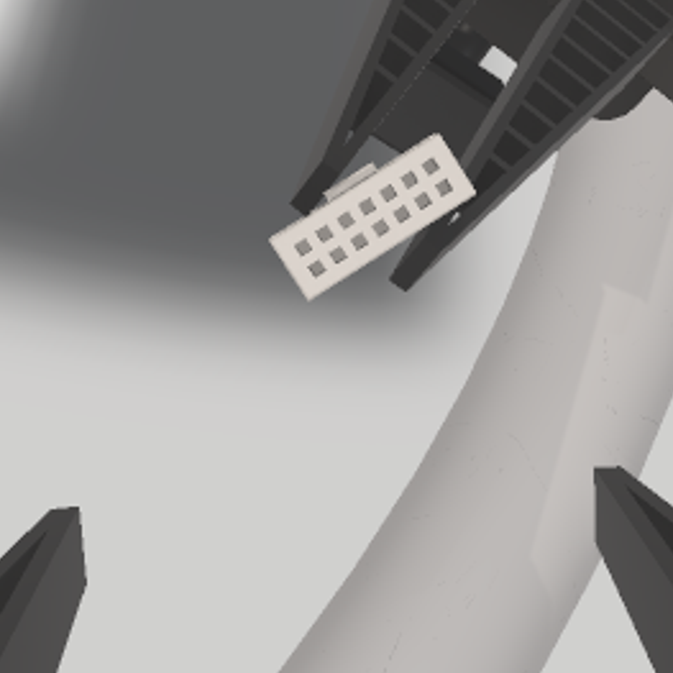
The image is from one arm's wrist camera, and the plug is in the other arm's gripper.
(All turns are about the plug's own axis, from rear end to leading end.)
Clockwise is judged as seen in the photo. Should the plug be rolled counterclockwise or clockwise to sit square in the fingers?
counterclockwise
